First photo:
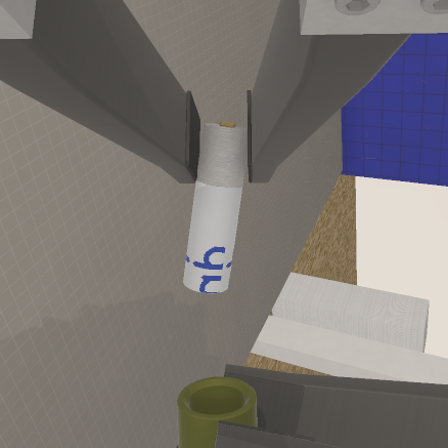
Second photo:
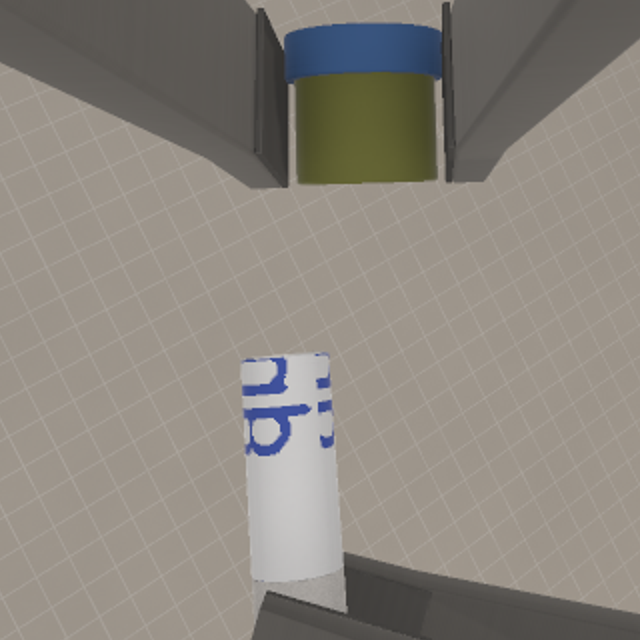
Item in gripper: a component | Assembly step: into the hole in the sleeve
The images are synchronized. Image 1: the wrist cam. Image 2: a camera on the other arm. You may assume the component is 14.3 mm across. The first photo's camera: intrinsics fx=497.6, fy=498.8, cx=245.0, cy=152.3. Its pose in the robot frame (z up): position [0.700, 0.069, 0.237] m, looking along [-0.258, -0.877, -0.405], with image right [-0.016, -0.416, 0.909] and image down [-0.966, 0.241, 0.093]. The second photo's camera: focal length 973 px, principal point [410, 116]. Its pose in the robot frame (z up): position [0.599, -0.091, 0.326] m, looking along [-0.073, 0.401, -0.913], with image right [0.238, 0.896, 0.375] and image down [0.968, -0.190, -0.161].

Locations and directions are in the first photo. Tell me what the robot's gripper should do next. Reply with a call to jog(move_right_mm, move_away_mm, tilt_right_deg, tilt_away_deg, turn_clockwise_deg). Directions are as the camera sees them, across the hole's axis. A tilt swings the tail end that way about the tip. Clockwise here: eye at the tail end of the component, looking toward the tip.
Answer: jog(2.6, -14.9, -9, 5, 0)
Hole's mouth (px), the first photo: [216, 395]
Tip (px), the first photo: [205, 284]
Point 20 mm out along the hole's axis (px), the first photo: [215, 327]
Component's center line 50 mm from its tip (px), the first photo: [227, 126]
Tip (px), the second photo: [284, 354]
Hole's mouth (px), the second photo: [367, 183]
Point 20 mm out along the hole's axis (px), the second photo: [370, 308]
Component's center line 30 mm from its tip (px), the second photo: [296, 550]
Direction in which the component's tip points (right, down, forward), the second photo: [-0.09, -0.97, 0.22]
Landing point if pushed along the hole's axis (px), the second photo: [281, 185]
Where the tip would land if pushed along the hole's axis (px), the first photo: [207, 371]
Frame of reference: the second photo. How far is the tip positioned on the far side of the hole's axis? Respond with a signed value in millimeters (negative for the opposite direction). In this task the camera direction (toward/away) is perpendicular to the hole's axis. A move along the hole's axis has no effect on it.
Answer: +5
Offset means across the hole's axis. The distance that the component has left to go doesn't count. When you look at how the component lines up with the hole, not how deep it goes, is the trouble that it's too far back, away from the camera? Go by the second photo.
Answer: Yes
